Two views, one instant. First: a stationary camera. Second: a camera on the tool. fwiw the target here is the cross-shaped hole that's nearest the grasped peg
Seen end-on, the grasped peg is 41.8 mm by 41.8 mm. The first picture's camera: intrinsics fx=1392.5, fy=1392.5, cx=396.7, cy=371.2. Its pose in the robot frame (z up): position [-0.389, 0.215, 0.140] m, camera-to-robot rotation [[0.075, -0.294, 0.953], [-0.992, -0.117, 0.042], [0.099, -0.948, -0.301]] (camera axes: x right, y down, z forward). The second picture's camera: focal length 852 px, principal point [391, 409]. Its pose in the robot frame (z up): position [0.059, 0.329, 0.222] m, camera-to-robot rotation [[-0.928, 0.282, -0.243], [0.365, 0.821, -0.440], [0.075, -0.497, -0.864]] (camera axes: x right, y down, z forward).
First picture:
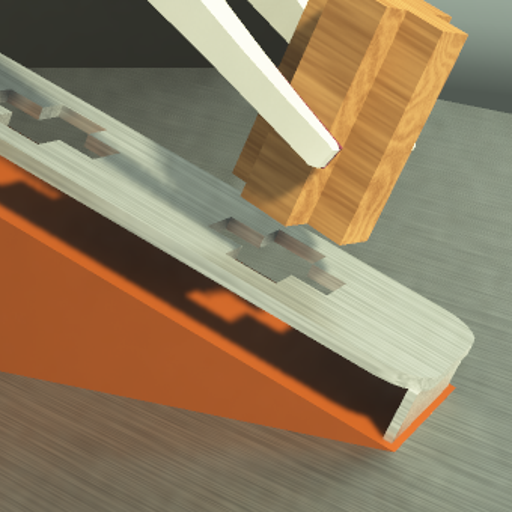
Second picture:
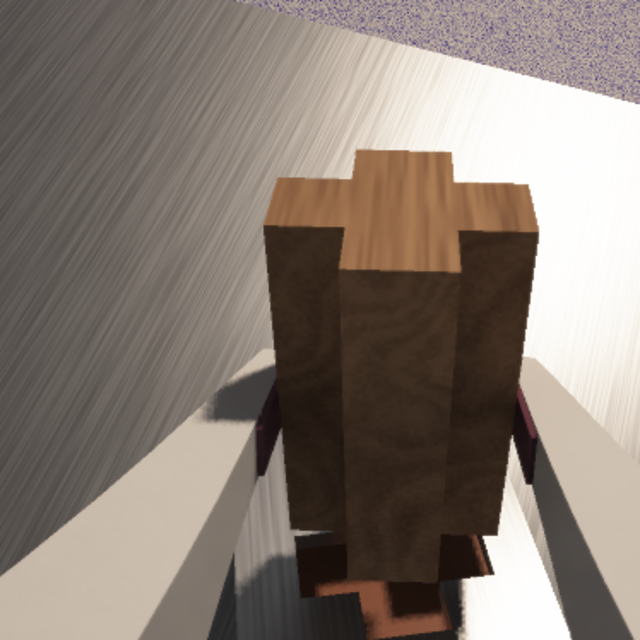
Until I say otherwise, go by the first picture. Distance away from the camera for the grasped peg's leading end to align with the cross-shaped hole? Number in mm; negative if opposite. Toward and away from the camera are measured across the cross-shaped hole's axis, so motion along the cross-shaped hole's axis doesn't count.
0.1
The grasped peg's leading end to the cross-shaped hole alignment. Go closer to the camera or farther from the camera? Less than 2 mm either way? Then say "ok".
ok
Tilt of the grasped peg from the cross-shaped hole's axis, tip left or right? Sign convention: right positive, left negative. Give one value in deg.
0
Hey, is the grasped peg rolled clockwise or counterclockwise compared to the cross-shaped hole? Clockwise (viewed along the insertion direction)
Clockwise
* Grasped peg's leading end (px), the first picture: [299, 207]
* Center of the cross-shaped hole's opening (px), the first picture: [277, 255]
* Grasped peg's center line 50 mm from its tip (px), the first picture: [370, 55]
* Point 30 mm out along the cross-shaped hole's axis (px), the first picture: [317, 168]
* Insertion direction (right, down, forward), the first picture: [-0.43, 0.83, 0.37]
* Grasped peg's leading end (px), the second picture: [394, 502]
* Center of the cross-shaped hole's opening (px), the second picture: [392, 555]
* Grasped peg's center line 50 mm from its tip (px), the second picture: [399, 299]
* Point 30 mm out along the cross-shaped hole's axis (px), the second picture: [395, 456]
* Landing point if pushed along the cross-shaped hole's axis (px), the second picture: [393, 555]
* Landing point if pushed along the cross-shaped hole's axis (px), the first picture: [277, 255]
